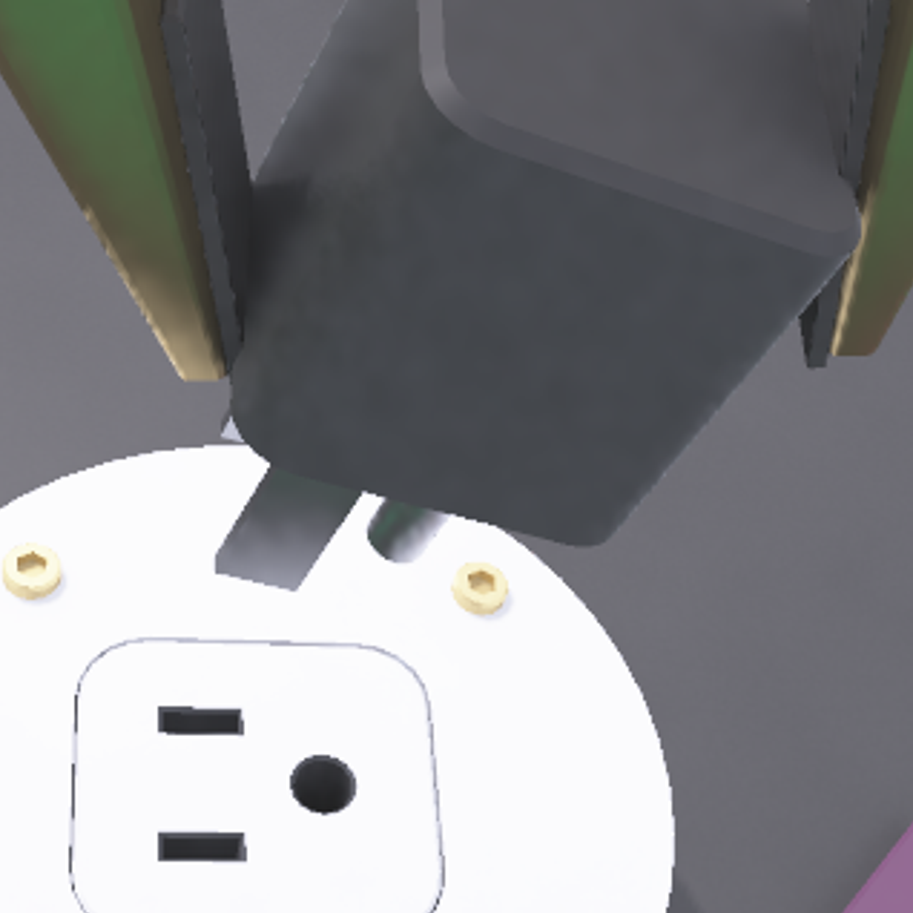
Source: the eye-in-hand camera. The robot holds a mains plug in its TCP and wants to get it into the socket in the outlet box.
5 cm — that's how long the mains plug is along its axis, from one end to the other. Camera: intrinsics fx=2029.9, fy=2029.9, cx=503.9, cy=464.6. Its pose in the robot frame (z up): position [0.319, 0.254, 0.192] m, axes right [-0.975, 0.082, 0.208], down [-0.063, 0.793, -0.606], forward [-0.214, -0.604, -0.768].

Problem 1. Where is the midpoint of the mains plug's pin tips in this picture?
[320, 523]

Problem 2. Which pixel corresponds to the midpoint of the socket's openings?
[258, 783]

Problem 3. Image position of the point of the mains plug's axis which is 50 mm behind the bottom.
[643, 36]

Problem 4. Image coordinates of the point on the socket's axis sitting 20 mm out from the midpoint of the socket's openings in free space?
[286, 666]

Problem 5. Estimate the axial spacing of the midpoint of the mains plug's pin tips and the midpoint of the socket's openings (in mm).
40.4 mm

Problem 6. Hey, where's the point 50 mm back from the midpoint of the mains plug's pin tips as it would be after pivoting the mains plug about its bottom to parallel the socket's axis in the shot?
[443, 2]

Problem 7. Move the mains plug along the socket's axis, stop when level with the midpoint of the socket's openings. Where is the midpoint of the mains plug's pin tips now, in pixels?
[258, 785]

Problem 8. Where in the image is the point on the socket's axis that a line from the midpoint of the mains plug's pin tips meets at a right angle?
[320, 522]

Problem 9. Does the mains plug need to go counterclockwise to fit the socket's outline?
Yes

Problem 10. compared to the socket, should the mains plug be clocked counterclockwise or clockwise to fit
counterclockwise

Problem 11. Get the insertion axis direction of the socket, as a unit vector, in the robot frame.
[0.00, 0.00, -1.00]

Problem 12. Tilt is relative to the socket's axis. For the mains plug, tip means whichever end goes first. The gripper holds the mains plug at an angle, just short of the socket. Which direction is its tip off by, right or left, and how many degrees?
Left, 14 degrees

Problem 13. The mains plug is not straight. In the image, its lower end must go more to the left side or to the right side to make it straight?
right

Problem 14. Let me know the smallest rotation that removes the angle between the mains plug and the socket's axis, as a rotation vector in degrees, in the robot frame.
[-1, 14, 0]

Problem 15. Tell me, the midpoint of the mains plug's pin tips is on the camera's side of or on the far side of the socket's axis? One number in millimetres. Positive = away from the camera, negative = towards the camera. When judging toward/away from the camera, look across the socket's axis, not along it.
-0.2

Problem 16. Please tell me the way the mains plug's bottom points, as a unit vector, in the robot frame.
[0.24, 0.02, -0.97]

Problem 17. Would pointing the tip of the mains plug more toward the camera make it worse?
Yes

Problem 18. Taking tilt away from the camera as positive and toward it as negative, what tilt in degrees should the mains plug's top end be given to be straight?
-4°
